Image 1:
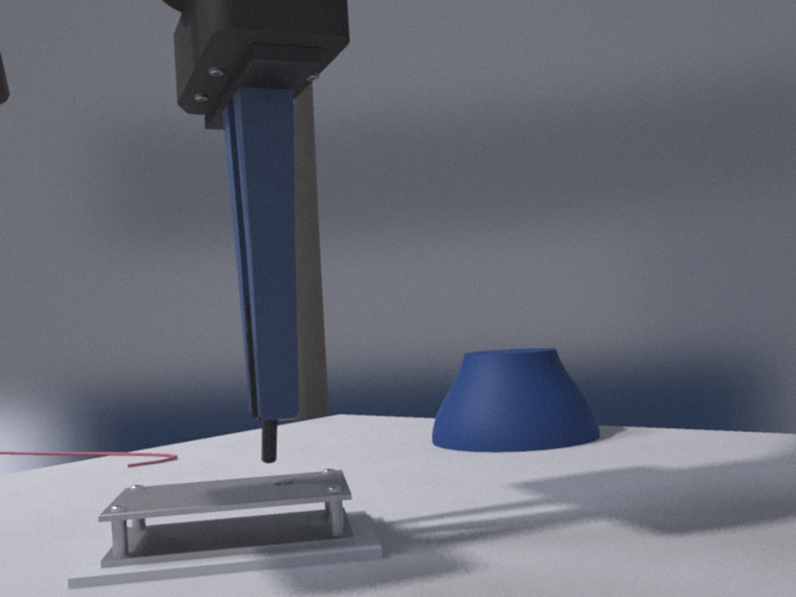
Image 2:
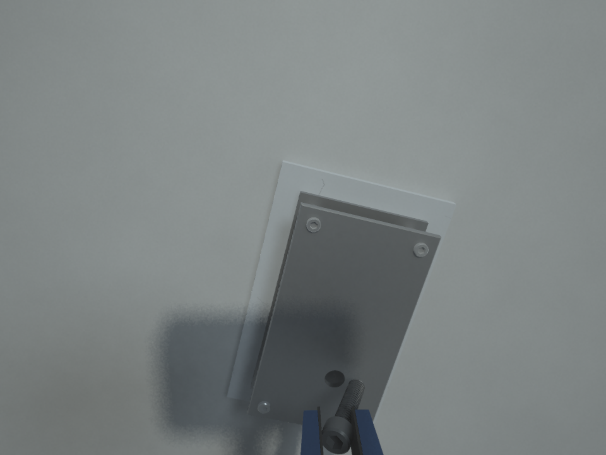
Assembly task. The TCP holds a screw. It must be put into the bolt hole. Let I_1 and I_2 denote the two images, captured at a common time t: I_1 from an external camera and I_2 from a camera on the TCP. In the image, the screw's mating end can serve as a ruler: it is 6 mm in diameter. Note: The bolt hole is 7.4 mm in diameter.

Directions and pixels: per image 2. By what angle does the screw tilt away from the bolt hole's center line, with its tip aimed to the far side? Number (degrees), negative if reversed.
5

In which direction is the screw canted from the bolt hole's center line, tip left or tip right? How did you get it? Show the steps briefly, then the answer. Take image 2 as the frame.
Tip at (357, 385)
20 mm back along its center line: (341, 425)
If it were straight, that would be at (365, 429)
The difference has a component of 23.7 px left
At about 3.3 px/mm, that's 23.7 / 3.3 = 7.2 mm
Its tail end leans asin(7.2 / 20) = 21° that way, so its tip points right
So: Right

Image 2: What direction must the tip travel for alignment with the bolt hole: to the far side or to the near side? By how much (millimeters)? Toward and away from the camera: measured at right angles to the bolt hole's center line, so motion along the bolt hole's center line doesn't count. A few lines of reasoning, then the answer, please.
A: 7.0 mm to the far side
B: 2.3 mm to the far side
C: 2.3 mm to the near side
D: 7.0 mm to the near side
Image 2: tip at (357, 385), bolt hole at (334, 378)
Image 1: tip at (268, 459), bolt hole at (283, 483)
Let g be the gap along the axis, d the offset away from image 2's camera, and s the offset to the right in image 2
s ≈ 7.4 mm
In image 2 it looks 3.1 mm out along the axis: 0.61 g + 0.79 d - 0.03 s = 3.1
In image 1 it looks 9.3 mm out along the axis: 0.98 g + 0.07 d + 0.17 s = 9.3
Solving: g = 8.4 mm, d = -2.3 mm
So: B
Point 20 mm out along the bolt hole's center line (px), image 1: (280, 430)
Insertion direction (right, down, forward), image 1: [0.06, 1.00, -0.02]
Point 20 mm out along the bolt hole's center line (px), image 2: (340, 419)
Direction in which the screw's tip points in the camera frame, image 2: [0.35, -0.29, 0.89]
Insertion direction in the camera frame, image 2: [-0.02, -0.32, 0.95]
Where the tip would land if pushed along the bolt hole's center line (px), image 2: (353, 370)
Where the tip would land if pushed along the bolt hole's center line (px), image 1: (270, 481)
